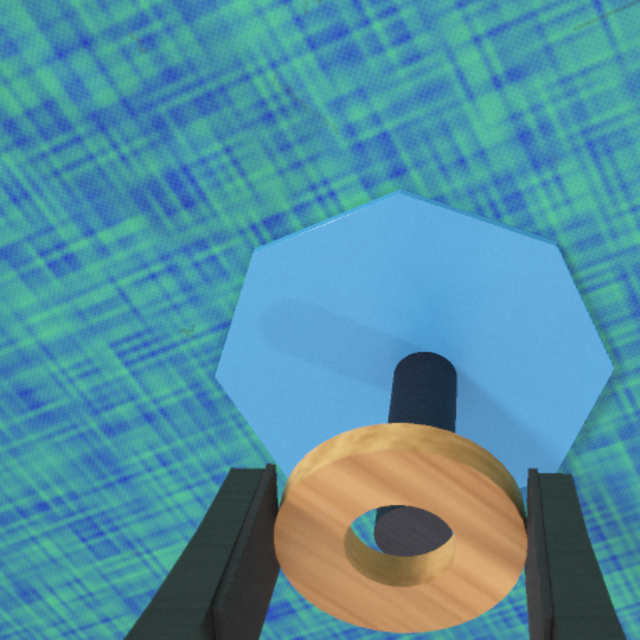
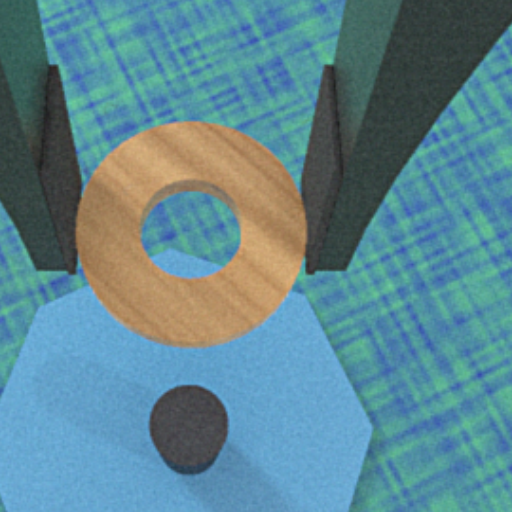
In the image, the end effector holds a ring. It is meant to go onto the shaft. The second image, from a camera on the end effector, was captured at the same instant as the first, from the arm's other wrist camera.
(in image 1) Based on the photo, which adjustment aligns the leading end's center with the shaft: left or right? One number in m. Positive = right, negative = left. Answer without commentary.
0.0017

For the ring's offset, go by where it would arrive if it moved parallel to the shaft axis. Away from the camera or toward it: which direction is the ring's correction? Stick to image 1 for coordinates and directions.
Away from the camera.

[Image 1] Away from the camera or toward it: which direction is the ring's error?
Toward the camera.
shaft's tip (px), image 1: (412, 535)
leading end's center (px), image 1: (403, 517)
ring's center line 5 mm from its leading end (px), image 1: (400, 543)
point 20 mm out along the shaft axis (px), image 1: (405, 631)
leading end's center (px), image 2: (191, 238)
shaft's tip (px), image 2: (188, 424)
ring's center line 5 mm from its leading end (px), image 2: (191, 229)
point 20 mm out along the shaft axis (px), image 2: (188, 412)
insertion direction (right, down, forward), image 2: [0.00, 0.28, 0.96]
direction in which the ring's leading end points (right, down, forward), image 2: [0.00, 0.28, 0.96]
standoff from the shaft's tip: 0.0223 m
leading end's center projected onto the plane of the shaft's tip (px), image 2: (191, 273)
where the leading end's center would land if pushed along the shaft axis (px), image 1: (412, 415)
